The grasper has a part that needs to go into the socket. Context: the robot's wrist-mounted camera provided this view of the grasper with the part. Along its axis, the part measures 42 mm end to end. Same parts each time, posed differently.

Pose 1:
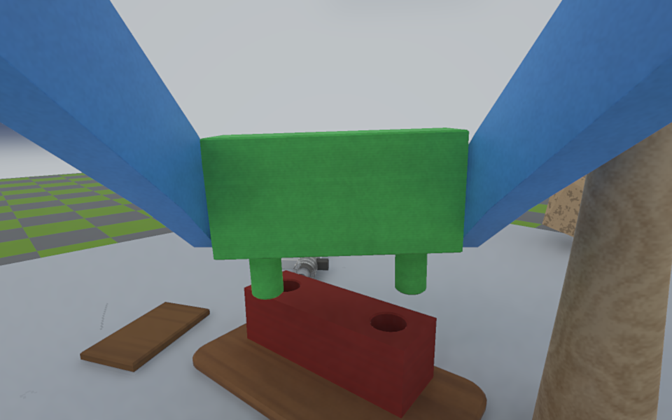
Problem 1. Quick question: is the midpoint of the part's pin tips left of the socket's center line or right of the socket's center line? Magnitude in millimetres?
2.2 mm right
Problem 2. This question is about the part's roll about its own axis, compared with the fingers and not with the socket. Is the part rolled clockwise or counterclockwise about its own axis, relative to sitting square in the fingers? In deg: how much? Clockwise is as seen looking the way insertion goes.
0.0 degrees
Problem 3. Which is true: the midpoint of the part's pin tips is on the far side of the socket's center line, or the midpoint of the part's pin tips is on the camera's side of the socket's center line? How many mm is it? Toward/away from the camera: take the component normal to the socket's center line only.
8.2 mm to the camera's side
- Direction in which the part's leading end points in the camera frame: [0.03, 0.97, 0.25]

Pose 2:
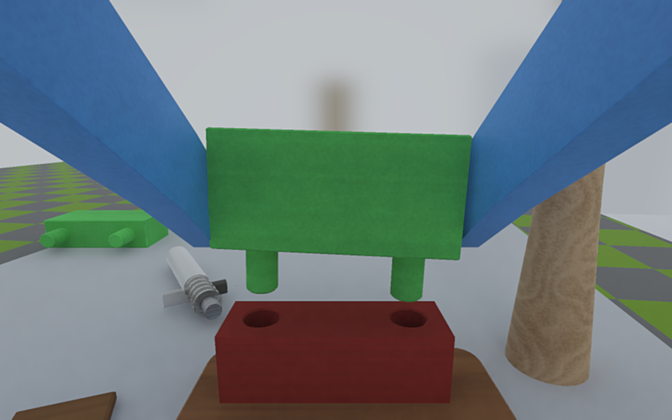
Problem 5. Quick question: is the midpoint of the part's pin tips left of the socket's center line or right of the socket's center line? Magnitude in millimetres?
0.4 mm left
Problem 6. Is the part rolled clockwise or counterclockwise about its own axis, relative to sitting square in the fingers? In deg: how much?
3.3 degrees clockwise
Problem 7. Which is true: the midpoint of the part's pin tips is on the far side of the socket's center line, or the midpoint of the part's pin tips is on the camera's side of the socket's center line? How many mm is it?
2.8 mm to the far side
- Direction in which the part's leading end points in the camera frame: [-0.03, 0.98, 0.19]

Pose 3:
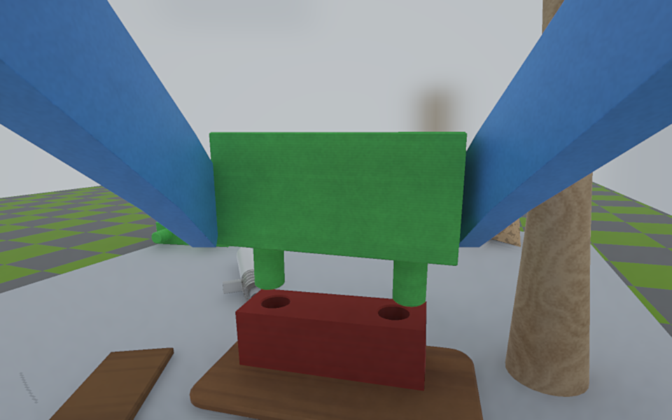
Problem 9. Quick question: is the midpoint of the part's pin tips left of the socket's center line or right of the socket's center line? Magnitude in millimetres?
1.2 mm right
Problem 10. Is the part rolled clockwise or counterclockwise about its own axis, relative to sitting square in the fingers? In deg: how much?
15.0 degrees clockwise
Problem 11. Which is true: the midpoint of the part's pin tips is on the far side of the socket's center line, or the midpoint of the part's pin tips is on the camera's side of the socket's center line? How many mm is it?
15.3 mm to the camera's side
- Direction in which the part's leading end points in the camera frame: [0.00, 0.98, 0.21]
